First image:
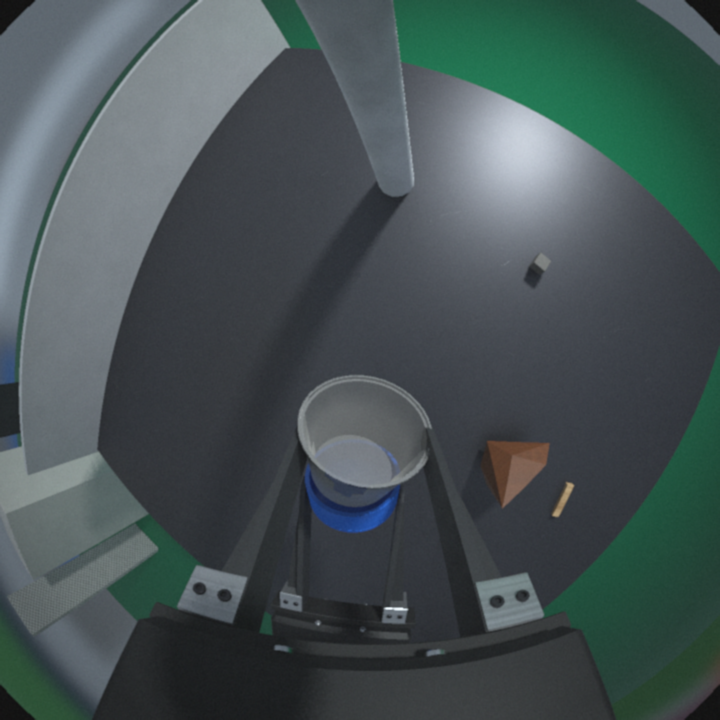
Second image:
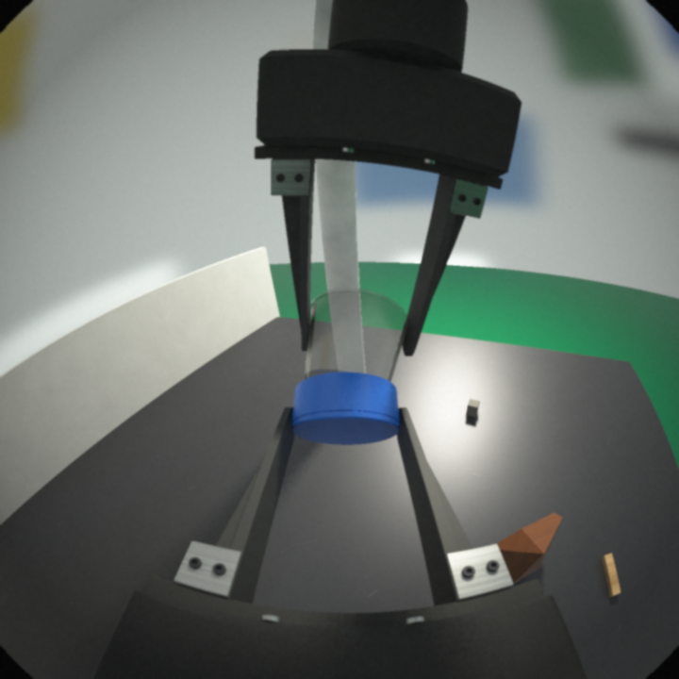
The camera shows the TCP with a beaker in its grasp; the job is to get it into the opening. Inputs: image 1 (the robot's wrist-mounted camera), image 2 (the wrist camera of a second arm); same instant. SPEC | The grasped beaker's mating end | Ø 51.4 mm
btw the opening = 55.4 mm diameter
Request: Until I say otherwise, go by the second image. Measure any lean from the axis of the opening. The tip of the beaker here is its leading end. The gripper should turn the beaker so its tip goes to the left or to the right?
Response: So the tip goes to the right.
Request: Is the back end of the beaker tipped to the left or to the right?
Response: right
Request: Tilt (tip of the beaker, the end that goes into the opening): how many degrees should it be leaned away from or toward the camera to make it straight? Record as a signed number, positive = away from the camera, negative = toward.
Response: -6.8°
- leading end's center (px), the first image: (352, 468)
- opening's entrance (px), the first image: (352, 474)
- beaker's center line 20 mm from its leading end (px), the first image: (358, 452)
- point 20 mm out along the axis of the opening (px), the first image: (352, 455)
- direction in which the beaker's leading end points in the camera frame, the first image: [-0.17, 0.74, 0.66]
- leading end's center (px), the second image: (345, 385)
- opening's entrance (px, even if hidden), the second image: (346, 395)
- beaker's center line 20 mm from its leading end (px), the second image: (351, 356)
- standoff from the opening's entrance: 6.2 mm
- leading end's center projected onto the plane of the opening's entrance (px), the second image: (345, 395)
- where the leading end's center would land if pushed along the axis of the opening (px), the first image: (352, 474)
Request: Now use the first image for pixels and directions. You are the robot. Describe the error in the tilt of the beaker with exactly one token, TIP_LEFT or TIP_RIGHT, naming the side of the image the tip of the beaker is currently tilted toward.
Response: TIP_LEFT
